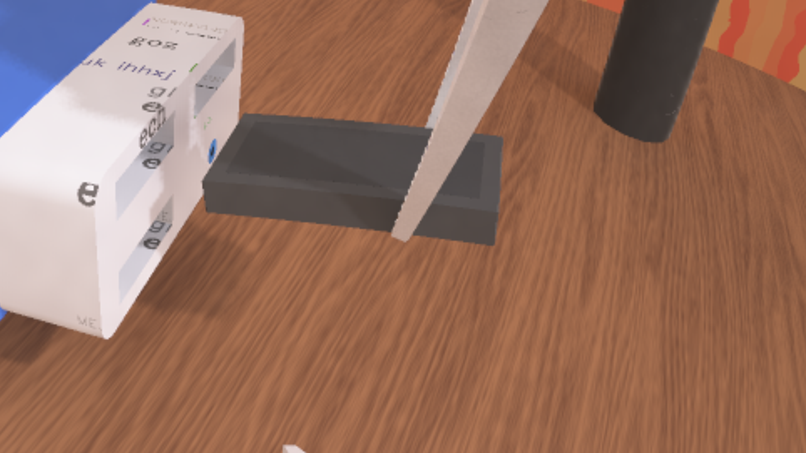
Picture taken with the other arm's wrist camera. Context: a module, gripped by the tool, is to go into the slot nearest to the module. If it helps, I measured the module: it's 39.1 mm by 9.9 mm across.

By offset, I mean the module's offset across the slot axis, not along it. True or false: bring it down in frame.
True
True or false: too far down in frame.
False
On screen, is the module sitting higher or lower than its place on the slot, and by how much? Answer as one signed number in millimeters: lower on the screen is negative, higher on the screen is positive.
+6 mm
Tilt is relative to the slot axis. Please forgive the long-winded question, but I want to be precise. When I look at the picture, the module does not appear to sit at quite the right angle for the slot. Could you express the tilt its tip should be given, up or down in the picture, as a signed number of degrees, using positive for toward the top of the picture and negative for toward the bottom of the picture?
+8°
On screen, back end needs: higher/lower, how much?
Lower, 8°
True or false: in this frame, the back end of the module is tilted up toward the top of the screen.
True
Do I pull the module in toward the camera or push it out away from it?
Pull it in toward the camera, 8 mm.
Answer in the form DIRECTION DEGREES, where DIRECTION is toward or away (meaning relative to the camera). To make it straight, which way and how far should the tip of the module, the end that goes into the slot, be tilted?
toward 4
